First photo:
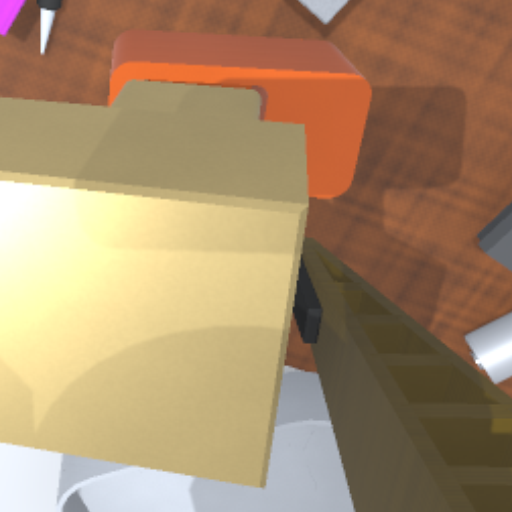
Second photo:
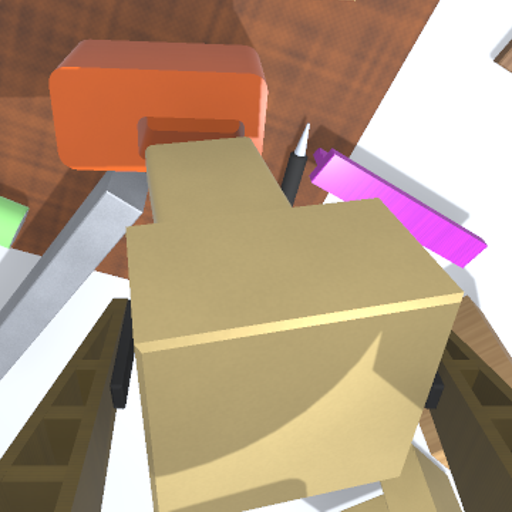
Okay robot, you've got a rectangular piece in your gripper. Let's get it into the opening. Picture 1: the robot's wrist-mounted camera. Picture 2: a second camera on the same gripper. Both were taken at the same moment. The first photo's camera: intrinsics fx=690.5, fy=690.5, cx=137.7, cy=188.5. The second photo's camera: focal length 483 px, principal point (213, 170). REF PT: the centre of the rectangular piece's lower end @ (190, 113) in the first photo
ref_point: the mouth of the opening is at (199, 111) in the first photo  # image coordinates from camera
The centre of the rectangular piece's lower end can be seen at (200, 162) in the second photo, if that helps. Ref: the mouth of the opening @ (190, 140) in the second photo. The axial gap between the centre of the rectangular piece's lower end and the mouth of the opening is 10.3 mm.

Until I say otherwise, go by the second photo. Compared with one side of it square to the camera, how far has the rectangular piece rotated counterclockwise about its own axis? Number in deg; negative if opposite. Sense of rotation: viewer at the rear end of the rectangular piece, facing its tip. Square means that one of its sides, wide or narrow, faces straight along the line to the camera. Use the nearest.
-16.6

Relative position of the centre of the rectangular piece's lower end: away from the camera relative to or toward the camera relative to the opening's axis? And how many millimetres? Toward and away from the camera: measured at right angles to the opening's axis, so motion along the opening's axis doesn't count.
3 mm away

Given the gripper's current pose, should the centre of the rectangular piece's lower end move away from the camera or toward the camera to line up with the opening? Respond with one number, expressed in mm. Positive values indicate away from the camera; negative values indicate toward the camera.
-3

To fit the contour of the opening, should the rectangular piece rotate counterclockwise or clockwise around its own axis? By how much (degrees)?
2.2° clockwise

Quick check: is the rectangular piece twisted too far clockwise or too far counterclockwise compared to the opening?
counterclockwise

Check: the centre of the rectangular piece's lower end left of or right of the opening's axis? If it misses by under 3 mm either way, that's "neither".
Right

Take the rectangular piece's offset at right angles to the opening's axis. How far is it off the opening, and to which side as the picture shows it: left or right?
4 mm to the right

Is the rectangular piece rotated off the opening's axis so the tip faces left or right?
Left

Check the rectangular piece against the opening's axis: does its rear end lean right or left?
Right
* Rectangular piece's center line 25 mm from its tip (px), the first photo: (177, 148)
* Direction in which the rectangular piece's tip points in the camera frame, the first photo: [0.19, -0.44, 0.87]
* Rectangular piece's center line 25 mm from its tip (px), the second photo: (214, 200)
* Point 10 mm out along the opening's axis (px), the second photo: (189, 153)
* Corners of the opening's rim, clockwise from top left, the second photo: (136, 116), (245, 120), (242, 163), (138, 160)
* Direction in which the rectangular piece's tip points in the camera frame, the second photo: [-0.20, -0.49, 0.85]
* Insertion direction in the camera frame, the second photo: [0.00, -0.50, 0.87]
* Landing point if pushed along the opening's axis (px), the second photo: (200, 148)
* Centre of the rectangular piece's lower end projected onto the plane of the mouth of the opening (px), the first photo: (187, 100)

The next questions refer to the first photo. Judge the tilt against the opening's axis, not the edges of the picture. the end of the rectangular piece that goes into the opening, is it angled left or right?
right

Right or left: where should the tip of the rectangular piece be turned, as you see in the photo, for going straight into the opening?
left
